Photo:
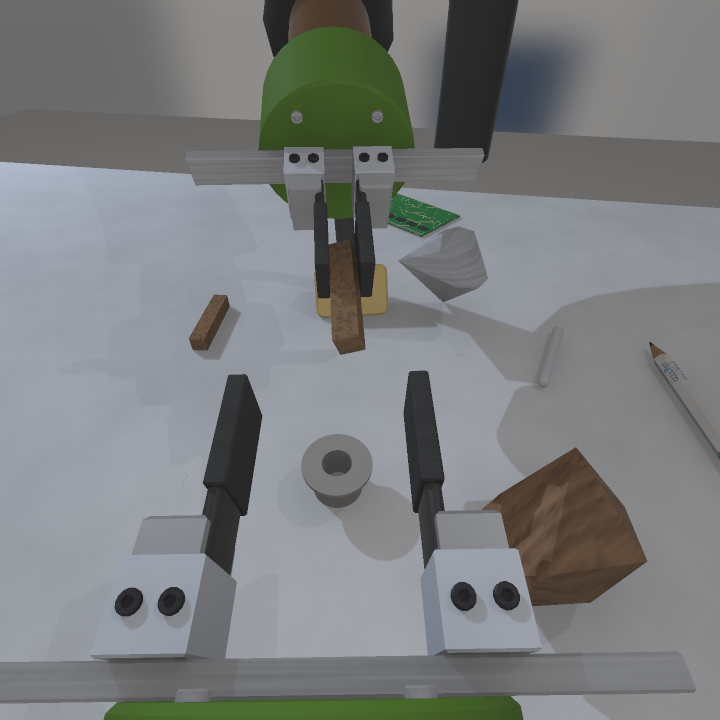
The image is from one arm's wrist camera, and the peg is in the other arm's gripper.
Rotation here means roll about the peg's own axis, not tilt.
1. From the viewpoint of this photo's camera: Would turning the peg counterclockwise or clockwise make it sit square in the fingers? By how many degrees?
clockwise, 17°
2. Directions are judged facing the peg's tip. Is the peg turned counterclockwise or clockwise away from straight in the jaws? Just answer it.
counterclockwise
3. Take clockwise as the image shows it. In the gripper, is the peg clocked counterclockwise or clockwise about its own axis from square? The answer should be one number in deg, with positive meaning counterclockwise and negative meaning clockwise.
17
